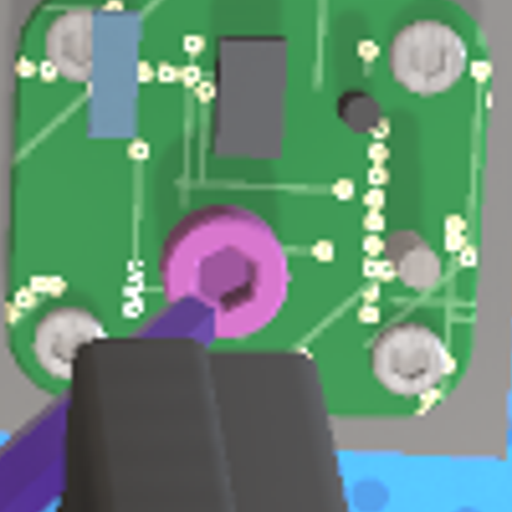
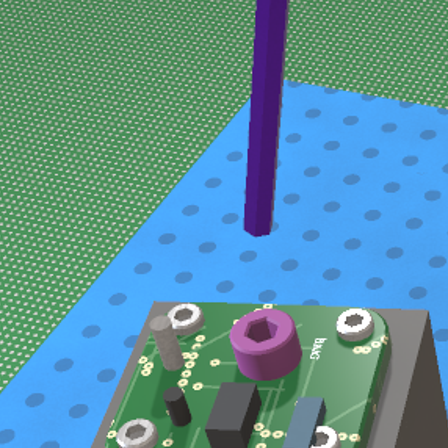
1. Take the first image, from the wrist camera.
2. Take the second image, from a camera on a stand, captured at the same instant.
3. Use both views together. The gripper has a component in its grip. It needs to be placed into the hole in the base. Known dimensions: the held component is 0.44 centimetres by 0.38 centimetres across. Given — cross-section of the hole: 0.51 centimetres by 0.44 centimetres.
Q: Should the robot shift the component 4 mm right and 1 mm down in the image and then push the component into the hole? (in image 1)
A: No. Tilt the component's tail end 15 degrees right, pivoting on its leading end. Twist it 2 degrees clockwise, as seen from its tail end. Then make that move, and guide it straight in.
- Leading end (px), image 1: (190, 321)
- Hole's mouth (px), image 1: (225, 278)
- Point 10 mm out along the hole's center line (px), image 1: (234, 302)
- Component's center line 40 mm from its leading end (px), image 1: (47, 453)
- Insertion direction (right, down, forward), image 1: [0.11, -0.13, 0.99]
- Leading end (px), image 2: (257, 228)
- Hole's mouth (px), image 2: (262, 329)
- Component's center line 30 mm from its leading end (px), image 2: (269, 61)
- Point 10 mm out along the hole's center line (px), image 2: (248, 282)
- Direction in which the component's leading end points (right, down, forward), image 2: [-0.21, 0.67, 0.71]
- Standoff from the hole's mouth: 21 mm
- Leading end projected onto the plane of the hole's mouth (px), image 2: (286, 333)
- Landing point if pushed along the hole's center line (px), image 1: (176, 267)
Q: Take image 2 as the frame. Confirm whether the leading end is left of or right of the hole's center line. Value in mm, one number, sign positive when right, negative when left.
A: 3
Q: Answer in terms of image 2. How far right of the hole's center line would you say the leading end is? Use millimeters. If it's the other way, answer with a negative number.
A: 3
